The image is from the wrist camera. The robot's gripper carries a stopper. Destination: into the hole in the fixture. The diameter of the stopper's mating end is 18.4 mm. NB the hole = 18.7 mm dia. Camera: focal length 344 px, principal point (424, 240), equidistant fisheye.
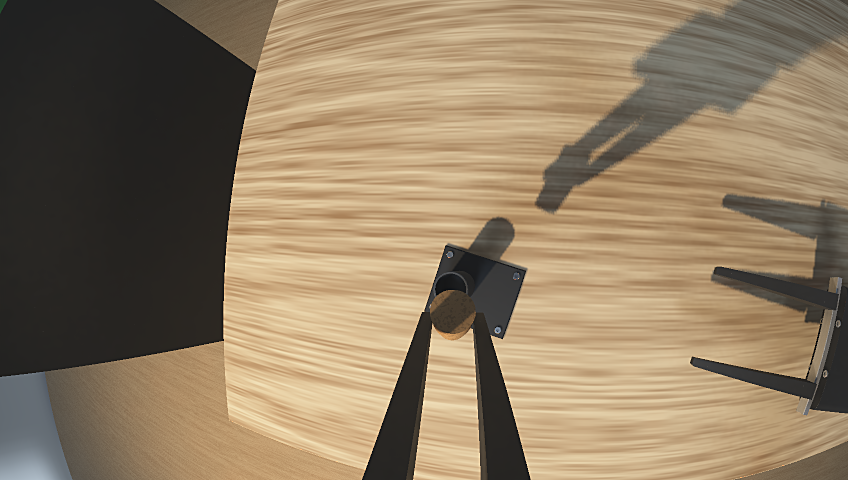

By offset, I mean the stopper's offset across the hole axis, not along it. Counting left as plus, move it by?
6.9 mm
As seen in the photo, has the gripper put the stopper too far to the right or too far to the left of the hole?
It has put it too far to the right.
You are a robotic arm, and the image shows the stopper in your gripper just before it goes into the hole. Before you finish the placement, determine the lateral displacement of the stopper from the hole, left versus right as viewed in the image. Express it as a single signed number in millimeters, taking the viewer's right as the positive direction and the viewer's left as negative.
+6.9 mm
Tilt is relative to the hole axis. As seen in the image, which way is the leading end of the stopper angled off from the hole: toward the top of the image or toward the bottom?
bottom
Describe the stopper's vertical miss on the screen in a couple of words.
Too far down
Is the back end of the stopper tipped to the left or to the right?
right
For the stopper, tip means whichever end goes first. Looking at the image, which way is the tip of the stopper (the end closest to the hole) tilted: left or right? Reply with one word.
left
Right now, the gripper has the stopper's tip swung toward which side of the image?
Left
